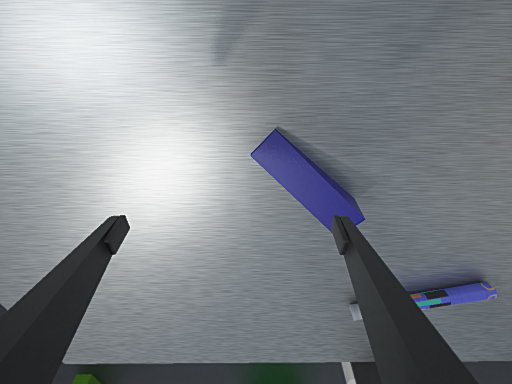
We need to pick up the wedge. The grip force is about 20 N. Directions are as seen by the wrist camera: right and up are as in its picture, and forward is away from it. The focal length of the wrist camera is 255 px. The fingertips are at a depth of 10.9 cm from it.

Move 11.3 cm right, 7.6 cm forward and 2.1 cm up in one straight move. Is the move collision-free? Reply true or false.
false

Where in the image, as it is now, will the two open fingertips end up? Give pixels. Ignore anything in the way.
(336, 179) and (456, 180)

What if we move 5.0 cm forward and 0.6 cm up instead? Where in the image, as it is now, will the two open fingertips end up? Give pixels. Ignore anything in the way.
(168, 202) and (308, 202)

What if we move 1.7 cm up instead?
(128, 181) and (331, 182)

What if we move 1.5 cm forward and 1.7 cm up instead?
(143, 183) and (322, 184)

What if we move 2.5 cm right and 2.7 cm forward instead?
(200, 215) and (362, 215)

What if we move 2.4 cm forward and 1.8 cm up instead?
(151, 181) and (318, 181)
